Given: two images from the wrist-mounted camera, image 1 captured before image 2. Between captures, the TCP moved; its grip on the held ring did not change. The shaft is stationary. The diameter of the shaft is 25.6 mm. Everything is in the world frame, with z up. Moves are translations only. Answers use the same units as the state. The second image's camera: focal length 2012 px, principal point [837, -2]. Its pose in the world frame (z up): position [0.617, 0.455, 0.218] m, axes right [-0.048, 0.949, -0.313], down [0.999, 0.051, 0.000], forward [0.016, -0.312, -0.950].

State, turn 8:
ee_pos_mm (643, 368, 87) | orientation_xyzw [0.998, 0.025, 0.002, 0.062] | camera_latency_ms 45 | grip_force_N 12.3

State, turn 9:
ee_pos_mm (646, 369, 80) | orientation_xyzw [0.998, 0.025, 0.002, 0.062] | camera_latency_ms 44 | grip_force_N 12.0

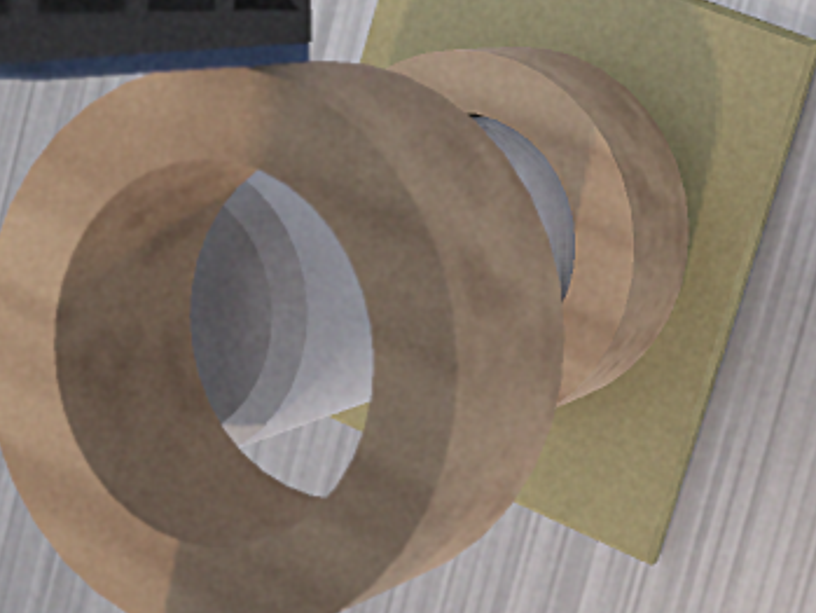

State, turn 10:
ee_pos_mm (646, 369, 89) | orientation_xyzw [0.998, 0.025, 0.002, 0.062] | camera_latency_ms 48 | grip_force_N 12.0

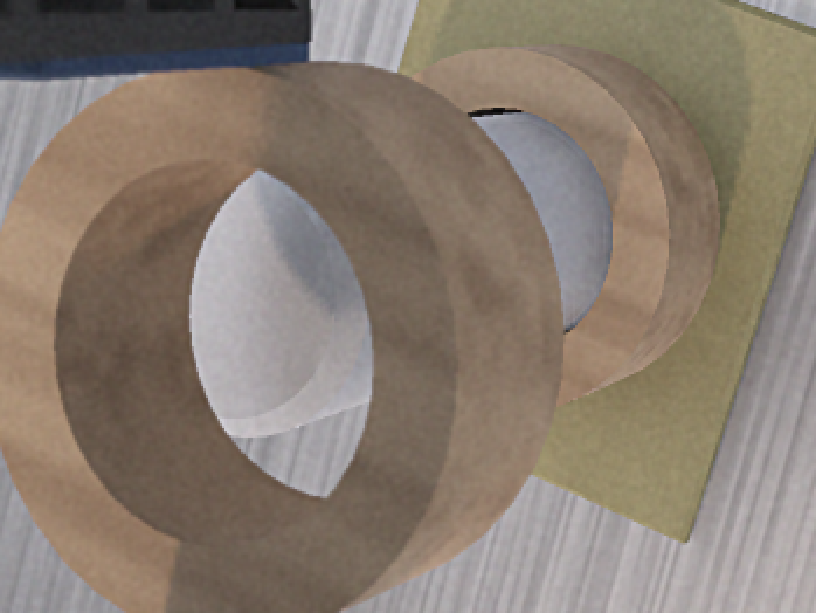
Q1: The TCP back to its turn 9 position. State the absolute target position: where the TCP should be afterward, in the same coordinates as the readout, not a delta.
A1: (646, 369, 80)

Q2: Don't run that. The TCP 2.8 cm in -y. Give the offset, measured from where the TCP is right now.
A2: (0, -28, 0)

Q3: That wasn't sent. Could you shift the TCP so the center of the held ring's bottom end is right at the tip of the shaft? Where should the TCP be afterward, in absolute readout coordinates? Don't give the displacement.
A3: (648, 350, 75)

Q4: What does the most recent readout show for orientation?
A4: [0.998, 0.025, 0.002, 0.062]
